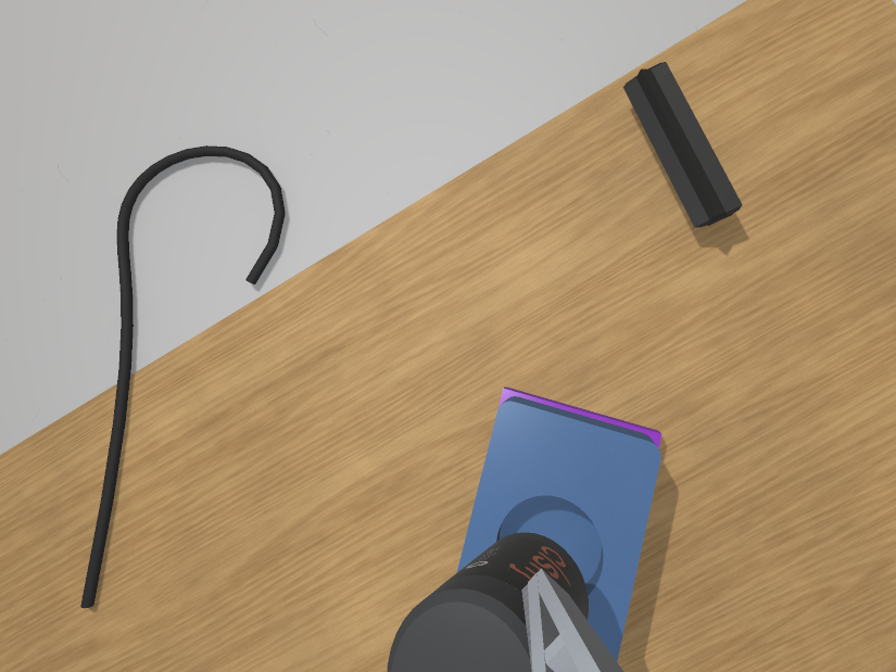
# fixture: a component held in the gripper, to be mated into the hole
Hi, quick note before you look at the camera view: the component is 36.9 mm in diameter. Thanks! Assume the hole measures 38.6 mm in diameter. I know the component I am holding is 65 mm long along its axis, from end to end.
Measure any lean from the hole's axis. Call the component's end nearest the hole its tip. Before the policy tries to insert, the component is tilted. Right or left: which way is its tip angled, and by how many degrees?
Right, 9.3 degrees
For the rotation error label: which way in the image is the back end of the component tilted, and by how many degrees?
Left, 9.3°
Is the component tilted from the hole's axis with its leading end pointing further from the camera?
yes
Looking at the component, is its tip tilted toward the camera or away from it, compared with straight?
away
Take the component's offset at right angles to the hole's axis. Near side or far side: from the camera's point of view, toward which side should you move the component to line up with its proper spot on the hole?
Near side
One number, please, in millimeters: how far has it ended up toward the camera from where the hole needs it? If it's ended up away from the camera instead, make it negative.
-4.9 mm
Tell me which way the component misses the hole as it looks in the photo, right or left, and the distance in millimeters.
Left, 3.9 millimeters
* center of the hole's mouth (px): (548, 551)
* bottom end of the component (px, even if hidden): (530, 595)
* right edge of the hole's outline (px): (602, 564)
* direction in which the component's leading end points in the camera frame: [0.30, 0.27, 0.91]
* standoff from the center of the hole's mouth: 24.8 mm
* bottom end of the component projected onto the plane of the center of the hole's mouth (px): (536, 563)
